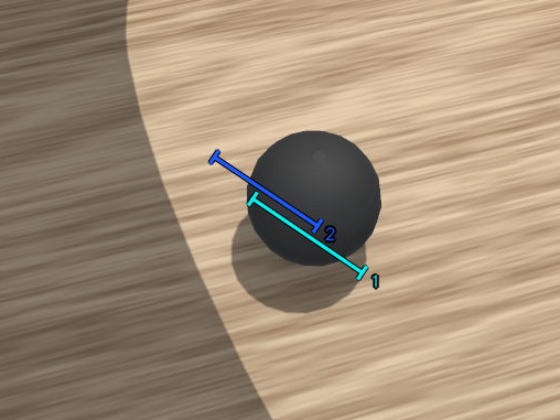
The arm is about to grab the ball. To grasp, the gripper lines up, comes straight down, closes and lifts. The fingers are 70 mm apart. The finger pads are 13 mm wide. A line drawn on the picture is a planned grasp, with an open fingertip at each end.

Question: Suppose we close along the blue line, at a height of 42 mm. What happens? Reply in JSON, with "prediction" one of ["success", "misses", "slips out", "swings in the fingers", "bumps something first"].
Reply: {"prediction": "bumps something first"}
